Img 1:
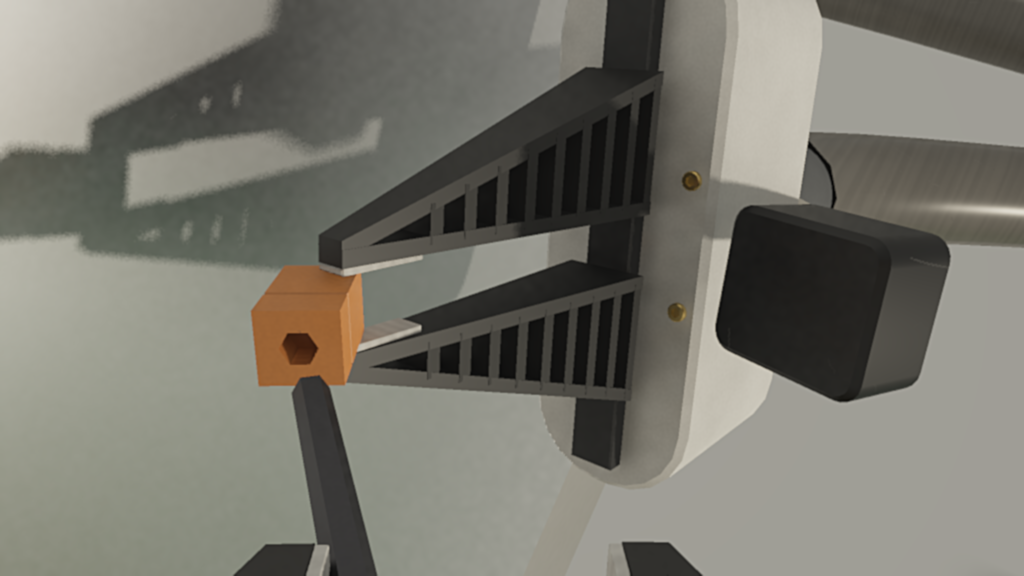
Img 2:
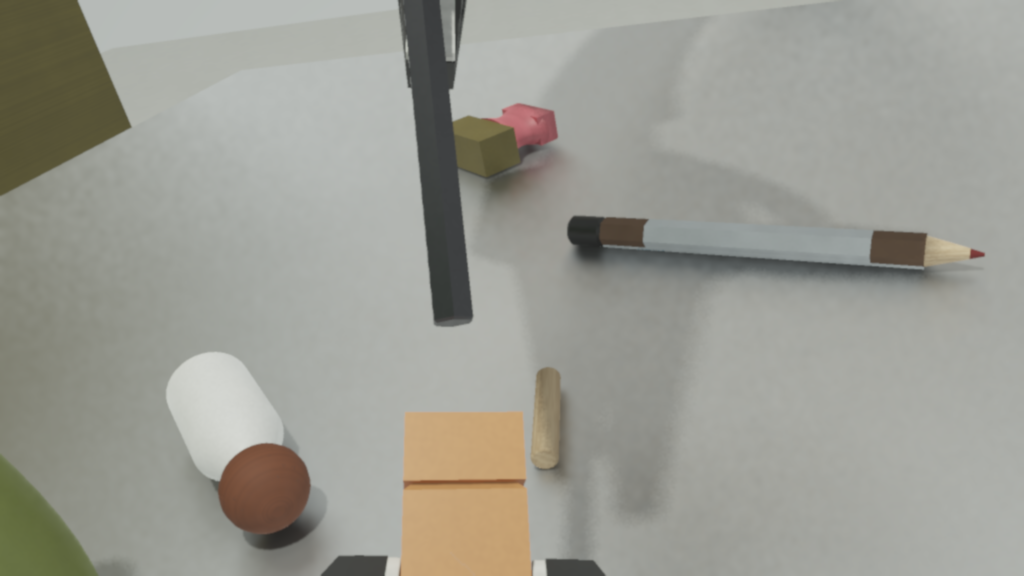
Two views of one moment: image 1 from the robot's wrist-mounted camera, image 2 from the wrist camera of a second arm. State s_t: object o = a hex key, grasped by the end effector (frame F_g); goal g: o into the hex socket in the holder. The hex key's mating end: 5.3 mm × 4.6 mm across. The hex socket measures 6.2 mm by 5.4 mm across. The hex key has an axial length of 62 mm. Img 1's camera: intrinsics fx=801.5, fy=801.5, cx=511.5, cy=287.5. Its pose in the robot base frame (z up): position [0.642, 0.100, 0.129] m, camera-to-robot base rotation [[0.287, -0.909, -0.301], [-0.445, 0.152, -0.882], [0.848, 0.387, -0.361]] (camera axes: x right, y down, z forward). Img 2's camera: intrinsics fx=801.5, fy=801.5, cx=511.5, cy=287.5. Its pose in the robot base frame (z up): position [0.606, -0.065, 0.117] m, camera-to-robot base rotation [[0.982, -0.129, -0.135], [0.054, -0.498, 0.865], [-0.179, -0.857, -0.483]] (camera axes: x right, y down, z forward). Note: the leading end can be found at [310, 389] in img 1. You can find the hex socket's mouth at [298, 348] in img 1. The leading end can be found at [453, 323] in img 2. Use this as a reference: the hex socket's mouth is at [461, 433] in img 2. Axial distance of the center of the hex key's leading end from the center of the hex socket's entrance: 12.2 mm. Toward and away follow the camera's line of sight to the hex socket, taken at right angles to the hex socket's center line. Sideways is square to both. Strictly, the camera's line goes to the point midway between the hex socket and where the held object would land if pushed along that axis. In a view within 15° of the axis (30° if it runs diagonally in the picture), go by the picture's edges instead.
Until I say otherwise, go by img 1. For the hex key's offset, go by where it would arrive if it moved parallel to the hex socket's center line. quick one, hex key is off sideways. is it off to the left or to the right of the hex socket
to the right

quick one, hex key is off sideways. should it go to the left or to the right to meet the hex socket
to the left

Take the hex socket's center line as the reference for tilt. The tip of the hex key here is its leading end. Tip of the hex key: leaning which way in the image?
Left

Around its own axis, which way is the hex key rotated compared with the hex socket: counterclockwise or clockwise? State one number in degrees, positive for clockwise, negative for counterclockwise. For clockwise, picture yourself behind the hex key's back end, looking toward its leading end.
1.0
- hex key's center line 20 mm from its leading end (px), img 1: [328, 474]
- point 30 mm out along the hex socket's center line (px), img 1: [246, 448]
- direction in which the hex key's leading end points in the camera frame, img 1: [-0.32, -0.41, 0.85]
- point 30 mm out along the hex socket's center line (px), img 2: [458, 219]
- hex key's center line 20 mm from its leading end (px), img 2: [437, 165]
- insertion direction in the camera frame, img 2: [0.04, 0.86, -0.50]
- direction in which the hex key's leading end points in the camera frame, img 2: [0.11, 0.97, -0.23]
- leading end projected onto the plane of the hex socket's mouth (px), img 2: [454, 420]
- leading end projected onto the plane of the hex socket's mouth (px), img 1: [325, 354]
